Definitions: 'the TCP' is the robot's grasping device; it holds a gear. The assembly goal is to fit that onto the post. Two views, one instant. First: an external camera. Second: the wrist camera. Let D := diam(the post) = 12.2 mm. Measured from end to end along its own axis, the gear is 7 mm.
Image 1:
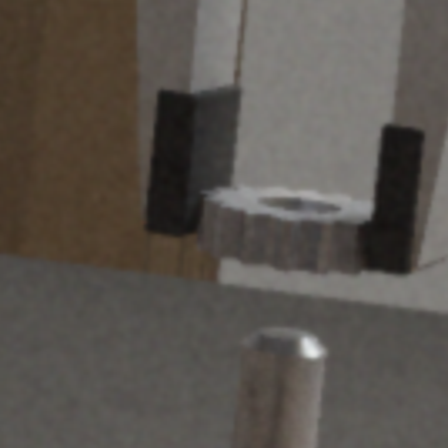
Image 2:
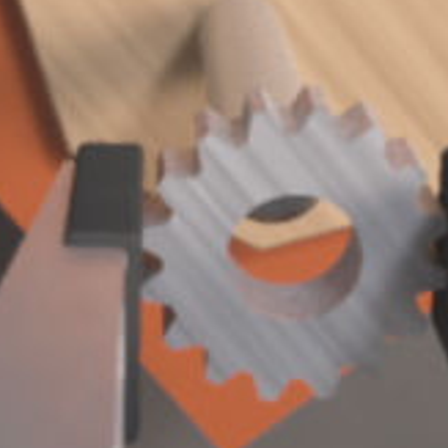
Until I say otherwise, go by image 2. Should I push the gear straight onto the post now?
Yes. It's lined up and straight, so guide it straight on.
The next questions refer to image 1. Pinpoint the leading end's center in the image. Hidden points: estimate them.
(293, 254)
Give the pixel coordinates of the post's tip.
(285, 333)
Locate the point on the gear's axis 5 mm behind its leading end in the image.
(297, 221)
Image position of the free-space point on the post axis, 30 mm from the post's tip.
(307, 131)
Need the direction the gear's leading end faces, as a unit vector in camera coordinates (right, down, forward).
[-0.10, 0.98, 0.17]
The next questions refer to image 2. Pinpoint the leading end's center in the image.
(286, 224)
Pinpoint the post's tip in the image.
(274, 178)
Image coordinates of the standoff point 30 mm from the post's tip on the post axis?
(308, 316)
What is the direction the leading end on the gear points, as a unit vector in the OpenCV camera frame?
[-0.02, -0.20, 0.98]
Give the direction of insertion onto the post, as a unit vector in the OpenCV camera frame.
[-0.02, -0.20, 0.98]
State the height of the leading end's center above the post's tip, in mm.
12
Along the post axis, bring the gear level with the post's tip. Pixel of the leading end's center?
(274, 178)
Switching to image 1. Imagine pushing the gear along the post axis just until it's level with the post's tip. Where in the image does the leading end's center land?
(285, 333)
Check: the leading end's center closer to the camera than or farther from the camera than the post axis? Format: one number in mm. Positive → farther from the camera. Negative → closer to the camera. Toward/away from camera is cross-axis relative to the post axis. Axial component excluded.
0
